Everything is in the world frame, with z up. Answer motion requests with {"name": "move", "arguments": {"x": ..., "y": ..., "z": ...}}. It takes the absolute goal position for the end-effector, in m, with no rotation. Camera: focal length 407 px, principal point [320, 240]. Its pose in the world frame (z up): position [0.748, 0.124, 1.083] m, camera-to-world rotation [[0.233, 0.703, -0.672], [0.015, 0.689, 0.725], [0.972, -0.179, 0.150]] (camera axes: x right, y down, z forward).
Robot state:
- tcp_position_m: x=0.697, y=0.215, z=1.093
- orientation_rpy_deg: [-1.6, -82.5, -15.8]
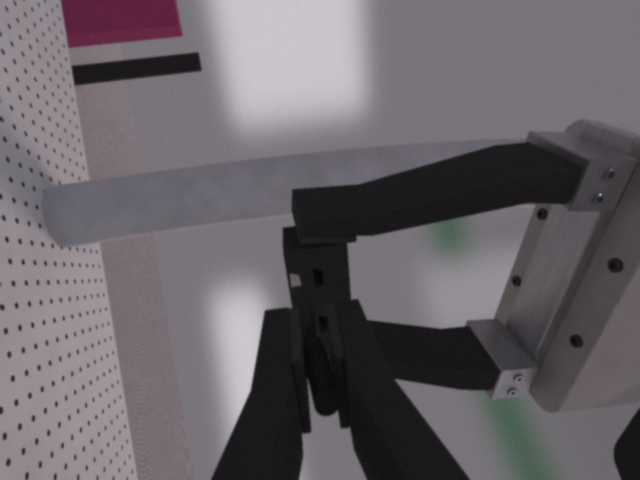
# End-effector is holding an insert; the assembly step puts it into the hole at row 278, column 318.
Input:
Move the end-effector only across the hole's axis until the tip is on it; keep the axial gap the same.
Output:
{"name": "move", "arguments": {"x": 0.698, "y": 0.215, "z": 1.100}}
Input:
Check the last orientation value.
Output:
[-1.6, -82.5, -15.8]
